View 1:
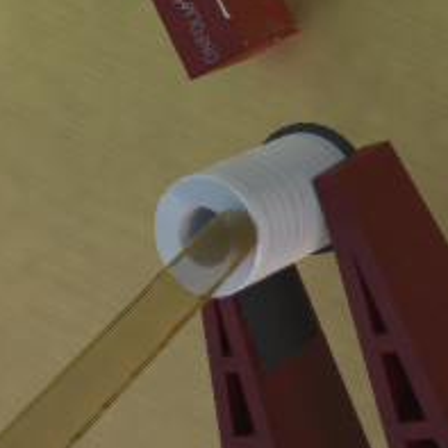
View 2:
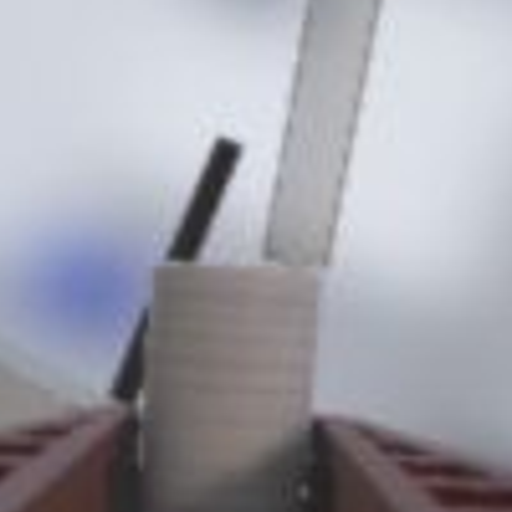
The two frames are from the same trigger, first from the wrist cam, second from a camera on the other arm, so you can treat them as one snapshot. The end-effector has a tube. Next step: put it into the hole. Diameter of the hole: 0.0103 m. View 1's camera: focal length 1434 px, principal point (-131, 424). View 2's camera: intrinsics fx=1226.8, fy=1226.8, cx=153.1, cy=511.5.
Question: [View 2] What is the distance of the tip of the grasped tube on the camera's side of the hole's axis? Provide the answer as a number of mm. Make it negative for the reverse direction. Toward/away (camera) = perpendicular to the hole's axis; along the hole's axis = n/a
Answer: 0.1
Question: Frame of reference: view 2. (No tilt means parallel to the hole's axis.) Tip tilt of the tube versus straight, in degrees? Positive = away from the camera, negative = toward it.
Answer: +11°
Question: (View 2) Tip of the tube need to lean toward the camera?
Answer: Yes
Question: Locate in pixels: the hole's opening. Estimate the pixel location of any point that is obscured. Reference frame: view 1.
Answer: (204, 237)
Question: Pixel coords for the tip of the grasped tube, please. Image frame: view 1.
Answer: (235, 232)
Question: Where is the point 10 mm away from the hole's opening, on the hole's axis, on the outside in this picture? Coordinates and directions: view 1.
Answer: (168, 254)
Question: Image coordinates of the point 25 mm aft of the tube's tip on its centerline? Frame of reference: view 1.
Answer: (167, 303)
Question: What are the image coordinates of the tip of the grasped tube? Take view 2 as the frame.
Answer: (294, 261)
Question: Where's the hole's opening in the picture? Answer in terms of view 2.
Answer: (236, 267)
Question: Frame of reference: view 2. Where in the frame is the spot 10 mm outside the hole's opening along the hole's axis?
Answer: (242, 182)
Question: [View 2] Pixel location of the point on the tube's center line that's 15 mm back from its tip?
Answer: (319, 133)
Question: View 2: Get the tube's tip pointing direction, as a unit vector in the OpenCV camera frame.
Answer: [-0.15, 0.92, 0.37]
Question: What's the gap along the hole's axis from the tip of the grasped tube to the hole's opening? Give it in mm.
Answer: 1.1 mm
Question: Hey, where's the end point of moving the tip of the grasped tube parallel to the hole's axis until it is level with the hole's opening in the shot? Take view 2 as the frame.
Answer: (294, 270)
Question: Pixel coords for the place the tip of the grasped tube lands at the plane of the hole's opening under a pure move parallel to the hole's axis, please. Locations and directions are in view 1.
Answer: (239, 230)
